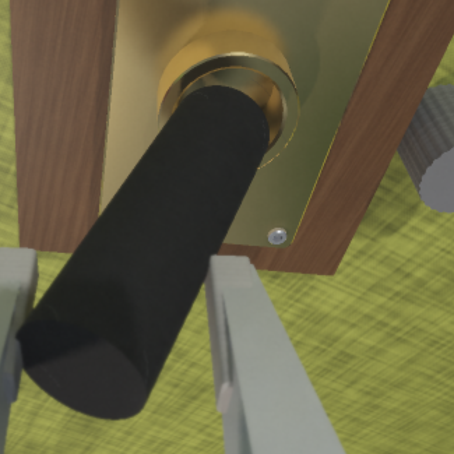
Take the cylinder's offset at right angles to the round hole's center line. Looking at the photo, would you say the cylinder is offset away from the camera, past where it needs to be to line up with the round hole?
No
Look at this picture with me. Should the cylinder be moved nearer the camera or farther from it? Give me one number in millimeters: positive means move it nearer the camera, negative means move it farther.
-1.1 mm
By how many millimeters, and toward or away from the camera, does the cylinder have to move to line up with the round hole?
1.1 mm away from the camera.
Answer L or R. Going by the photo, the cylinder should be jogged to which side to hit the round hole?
R
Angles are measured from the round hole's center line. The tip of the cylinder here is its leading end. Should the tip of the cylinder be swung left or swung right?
It should be swung left.
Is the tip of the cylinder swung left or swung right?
It's swung right.
